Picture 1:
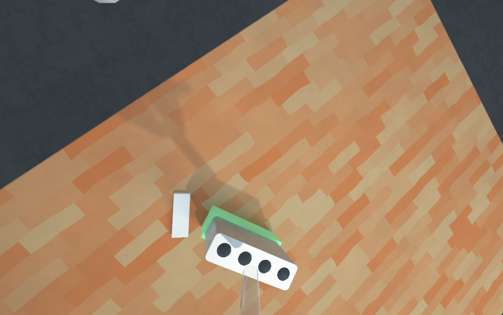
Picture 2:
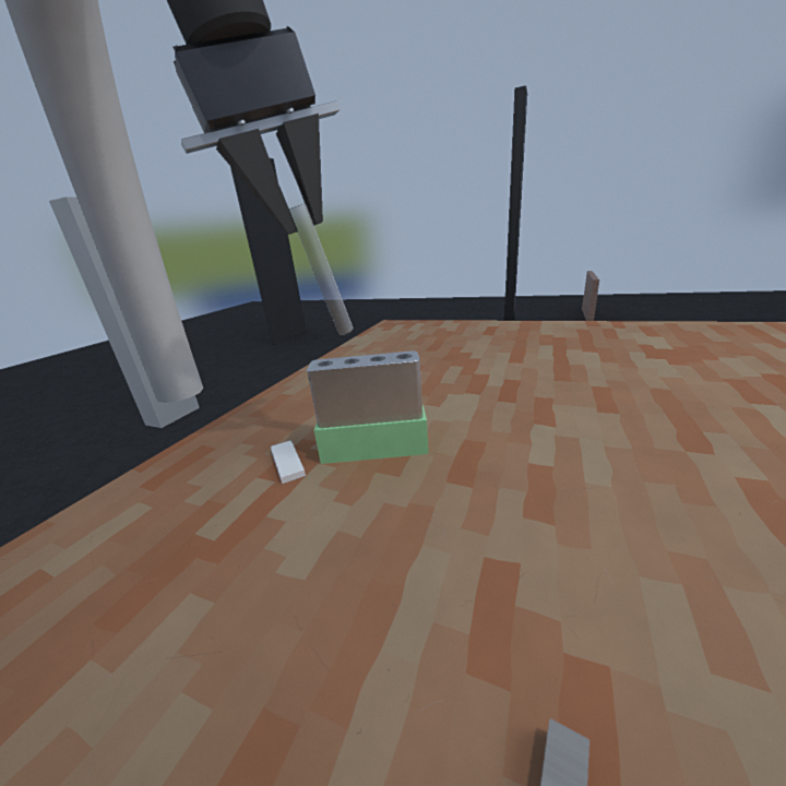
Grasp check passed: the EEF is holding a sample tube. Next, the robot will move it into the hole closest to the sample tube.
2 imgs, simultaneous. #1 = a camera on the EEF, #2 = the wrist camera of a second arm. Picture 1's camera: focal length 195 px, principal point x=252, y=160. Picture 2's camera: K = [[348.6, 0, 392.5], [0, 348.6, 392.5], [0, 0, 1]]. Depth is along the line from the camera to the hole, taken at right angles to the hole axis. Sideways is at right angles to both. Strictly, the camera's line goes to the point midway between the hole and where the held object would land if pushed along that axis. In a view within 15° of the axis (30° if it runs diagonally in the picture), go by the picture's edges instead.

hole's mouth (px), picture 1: x=244, y=258
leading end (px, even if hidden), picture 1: x=250, y=272
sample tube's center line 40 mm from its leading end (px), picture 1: x=249, y=305
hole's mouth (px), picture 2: x=351, y=361
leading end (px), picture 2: x=346, y=331
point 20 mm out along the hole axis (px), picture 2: x=348, y=340
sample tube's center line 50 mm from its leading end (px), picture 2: x=324, y=276
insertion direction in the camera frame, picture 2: [0.08, 0.91, 0.41]
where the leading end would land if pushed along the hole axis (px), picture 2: x=350, y=360
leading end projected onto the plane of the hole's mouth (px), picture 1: x=244, y=257

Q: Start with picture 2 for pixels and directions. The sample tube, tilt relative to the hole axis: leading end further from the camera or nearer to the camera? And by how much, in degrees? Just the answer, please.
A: further, 4°

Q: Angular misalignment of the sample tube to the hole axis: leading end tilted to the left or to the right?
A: right

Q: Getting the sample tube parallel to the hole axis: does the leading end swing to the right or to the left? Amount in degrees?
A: left, 13°

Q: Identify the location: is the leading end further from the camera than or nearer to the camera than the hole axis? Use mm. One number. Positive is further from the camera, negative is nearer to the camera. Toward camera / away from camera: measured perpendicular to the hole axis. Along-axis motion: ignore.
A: 1.3

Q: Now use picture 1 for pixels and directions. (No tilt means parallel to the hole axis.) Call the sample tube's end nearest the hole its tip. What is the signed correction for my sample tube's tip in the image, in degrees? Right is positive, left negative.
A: -12°

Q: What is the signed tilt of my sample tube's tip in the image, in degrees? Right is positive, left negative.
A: 12°
